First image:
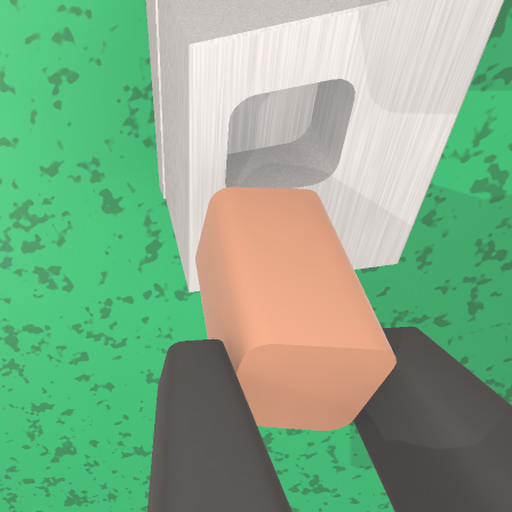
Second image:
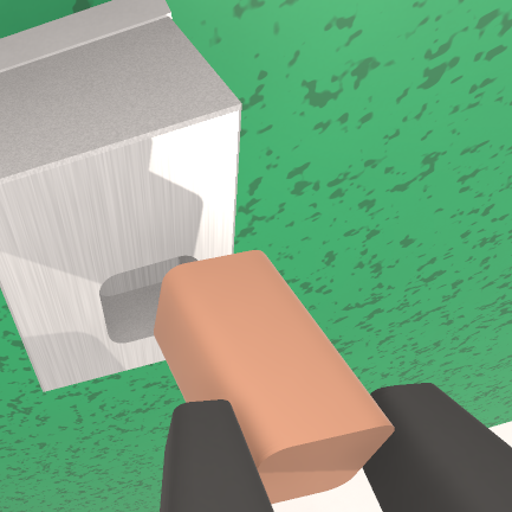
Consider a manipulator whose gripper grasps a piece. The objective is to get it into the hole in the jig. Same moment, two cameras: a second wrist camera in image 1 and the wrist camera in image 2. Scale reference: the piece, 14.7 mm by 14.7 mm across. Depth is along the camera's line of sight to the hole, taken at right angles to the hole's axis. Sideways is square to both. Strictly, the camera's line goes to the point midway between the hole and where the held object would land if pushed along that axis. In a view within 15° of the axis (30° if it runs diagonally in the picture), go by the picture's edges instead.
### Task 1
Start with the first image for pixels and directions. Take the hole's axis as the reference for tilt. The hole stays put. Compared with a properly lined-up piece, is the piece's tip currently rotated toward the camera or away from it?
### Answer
The tip is rotated 4° away from the camera.

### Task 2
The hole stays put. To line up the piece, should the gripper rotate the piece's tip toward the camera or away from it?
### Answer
Rotate the tip 4° toward the camera.

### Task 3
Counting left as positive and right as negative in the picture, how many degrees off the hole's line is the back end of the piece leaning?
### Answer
3°

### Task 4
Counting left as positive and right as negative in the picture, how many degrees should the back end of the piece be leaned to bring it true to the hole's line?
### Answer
-3°

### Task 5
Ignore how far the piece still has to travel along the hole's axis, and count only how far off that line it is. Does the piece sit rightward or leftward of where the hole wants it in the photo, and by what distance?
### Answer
Leftward, 9 mm

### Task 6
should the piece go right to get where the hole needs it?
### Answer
yes

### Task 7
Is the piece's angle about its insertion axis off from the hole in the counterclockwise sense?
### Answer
No.

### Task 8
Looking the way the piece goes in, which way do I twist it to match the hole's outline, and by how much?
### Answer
Counterclockwise, 11°

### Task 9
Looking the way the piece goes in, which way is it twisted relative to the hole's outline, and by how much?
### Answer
Clockwise, 11°

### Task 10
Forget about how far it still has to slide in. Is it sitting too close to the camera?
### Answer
No

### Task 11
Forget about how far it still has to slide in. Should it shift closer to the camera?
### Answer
Yes

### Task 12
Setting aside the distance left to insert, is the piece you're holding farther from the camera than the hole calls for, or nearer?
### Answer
Farther
